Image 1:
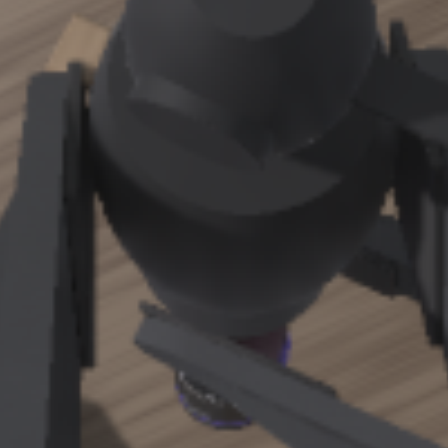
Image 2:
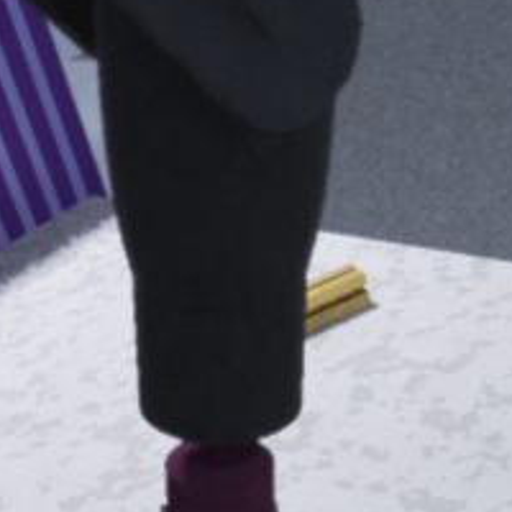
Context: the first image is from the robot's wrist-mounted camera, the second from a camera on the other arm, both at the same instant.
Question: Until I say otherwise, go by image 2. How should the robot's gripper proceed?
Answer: It's lined up and straight, so guide it straight on.
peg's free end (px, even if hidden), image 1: (236, 250)
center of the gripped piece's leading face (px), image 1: (236, 238)
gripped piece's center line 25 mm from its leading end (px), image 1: (240, 182)
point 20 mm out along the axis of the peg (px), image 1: (238, 210)
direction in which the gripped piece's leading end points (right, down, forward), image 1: [0.00, 0.23, 0.97]
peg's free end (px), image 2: (219, 447)
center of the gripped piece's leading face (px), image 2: (220, 405)
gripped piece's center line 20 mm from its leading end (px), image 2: (218, 240)
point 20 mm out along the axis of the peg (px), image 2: (218, 291)
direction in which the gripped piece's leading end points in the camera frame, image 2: [0.02, 0.81, 0.58]
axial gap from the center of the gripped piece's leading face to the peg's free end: 6 mm
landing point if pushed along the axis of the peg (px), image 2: (221, 447)
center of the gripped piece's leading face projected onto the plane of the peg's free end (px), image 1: (236, 249)
